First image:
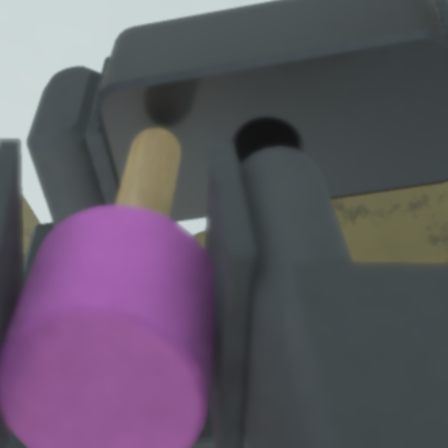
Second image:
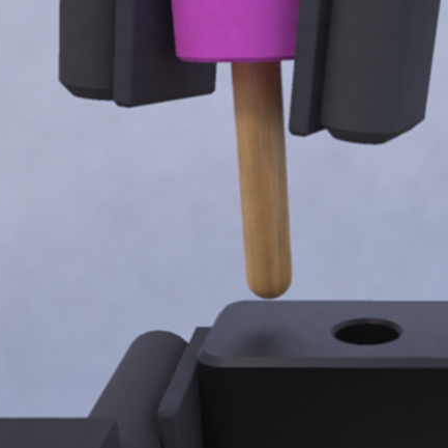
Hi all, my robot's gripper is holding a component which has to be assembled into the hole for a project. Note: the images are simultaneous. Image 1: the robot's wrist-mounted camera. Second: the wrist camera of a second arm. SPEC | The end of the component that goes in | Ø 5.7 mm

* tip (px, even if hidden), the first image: [158, 141]
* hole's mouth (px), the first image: [267, 149]
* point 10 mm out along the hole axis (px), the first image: [267, 191]
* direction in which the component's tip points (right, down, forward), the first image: [0.15, -0.39, 0.91]
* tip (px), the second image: [270, 297]
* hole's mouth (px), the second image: [367, 331]
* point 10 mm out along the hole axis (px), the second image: [366, 250]
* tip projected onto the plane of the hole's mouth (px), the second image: [271, 317]
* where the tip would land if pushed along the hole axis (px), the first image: [160, 131]
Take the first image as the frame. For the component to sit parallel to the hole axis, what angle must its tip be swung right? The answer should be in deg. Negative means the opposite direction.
-1
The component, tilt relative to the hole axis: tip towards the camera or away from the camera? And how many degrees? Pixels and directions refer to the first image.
0°
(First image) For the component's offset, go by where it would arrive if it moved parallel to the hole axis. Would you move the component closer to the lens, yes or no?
No
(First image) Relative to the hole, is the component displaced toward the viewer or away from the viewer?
Toward the viewer
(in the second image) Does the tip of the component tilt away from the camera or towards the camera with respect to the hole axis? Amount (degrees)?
0°
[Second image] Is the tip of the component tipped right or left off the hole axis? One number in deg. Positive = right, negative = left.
1
